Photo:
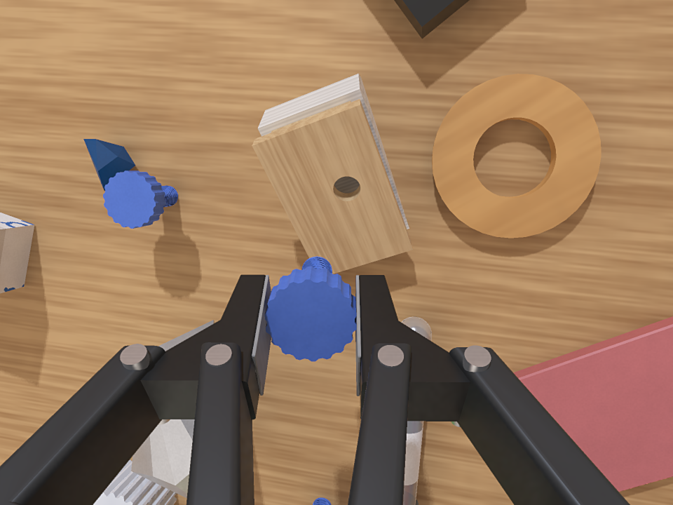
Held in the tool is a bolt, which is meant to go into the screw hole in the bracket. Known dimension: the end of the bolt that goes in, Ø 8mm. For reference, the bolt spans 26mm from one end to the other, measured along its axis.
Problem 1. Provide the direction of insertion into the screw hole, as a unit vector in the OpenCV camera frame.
[0.01, -0.56, 0.83]

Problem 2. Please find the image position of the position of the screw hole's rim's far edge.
(346, 201)

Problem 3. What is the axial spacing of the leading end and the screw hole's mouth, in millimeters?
34.8 mm

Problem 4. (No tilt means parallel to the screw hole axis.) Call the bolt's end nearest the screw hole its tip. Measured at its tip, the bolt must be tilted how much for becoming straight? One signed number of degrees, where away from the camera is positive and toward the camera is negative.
-12.4°

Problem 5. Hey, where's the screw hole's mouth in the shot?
(346, 188)

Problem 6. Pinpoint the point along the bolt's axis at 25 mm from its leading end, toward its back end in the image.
(311, 318)

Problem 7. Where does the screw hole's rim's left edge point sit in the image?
(333, 188)

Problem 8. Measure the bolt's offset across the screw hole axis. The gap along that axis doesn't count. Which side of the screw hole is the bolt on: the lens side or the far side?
the far side

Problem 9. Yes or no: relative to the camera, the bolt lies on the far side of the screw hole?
Yes

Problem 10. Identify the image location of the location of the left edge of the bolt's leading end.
(302, 269)

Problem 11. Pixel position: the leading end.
(317, 270)

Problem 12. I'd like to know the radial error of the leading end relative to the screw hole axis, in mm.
9.4 mm
